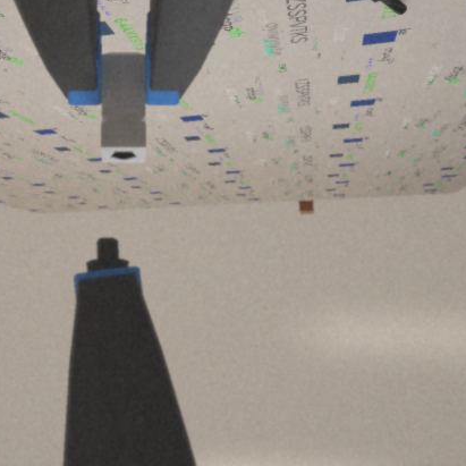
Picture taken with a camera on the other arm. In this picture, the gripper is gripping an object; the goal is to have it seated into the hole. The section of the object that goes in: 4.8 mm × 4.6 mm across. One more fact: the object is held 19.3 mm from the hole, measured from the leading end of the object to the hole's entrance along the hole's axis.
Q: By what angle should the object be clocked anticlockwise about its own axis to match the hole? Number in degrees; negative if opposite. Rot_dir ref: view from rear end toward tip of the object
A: -5
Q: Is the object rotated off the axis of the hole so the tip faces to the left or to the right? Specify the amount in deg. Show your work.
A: Tip at [107, 239]
10 mm back along its center line: [108, 285]
If it were straight, that would be at [106, 285]
The difference has a component of 1.4 px to the right
At about 4.72 px/mm, that's 1.4 / 4.72 = 0.3 mm
Its rear end leans asin(0.3 / 10) = 2° that way, so its tip points to the left
So: 2 degrees left
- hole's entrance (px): [123, 155]
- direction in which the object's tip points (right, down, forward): [-0.03, -0.95, 0.32]
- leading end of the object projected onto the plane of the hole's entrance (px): [107, 155]
